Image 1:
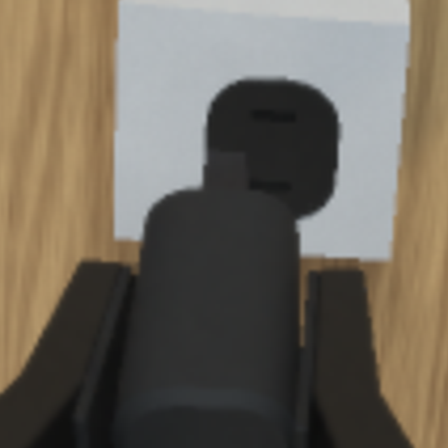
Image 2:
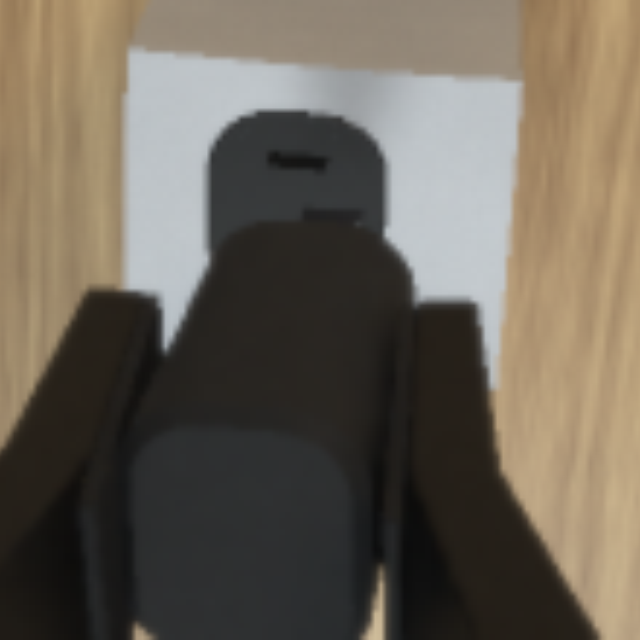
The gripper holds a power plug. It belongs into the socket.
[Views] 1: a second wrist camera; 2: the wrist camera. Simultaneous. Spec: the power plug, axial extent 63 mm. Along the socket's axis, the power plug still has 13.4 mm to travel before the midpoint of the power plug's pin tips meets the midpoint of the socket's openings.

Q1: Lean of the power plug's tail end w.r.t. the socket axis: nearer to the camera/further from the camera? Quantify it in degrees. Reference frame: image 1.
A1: further, 6°

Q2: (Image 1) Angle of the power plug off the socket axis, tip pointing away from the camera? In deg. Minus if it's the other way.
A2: -6

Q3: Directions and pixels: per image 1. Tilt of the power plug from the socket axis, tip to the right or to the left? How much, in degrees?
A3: left, 4°

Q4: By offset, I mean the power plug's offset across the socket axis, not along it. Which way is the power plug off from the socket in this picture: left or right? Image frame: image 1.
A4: left

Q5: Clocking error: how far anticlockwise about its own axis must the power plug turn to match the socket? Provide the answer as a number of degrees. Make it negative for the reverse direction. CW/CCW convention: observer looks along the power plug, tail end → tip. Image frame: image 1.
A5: -4
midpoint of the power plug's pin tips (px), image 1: (228, 188)
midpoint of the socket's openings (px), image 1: (271, 151)
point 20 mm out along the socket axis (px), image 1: (262, 210)
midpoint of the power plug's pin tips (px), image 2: (335, 265)
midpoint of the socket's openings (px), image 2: (295, 208)
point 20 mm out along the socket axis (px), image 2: (279, 293)
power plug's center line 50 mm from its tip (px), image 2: (265, 479)
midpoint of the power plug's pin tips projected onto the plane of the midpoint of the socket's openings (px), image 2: (343, 210)
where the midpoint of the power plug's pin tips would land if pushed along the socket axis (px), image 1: (236, 150)
